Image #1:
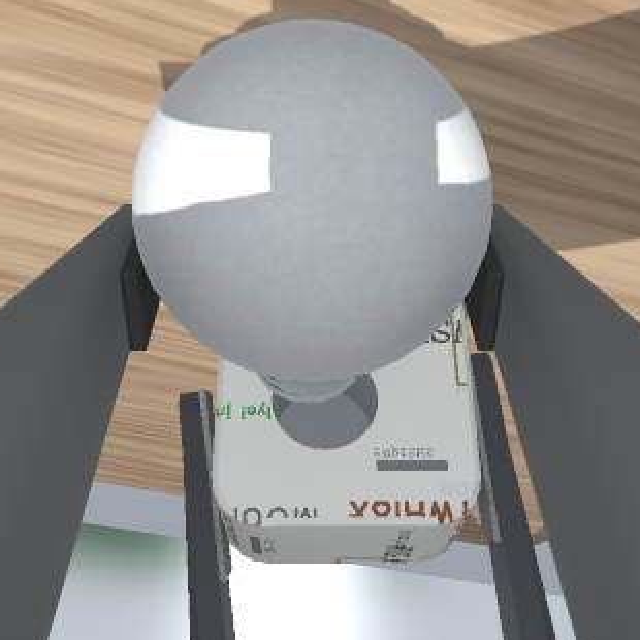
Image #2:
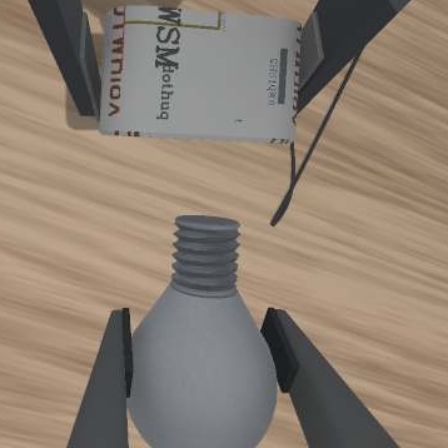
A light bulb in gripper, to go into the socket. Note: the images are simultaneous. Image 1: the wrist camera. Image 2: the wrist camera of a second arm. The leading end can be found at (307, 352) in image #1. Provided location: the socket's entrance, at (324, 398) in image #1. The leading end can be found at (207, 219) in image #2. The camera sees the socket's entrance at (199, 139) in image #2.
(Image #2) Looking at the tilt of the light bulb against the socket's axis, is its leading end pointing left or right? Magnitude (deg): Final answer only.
0°
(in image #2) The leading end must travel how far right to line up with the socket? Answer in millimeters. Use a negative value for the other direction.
-3.1
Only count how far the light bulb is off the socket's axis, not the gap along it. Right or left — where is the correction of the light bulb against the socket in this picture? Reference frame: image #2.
Left
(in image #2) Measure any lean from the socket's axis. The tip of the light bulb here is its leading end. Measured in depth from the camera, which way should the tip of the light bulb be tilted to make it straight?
Toward the camera
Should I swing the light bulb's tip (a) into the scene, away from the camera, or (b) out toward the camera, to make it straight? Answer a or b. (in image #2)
b
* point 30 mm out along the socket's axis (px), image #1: (327, 312)
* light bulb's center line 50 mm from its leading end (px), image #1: (314, 140)
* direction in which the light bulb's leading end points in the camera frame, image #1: [-0.03, 0.48, 0.88]
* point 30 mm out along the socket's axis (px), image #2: (193, 256)
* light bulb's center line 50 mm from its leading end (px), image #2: (195, 419)
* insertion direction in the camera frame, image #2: [0.05, -1.00, -0.02]
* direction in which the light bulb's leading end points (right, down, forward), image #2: [0.06, -1.00, 0.02]
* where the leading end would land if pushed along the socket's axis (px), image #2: (211, 140)
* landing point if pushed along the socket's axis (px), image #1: (308, 405)
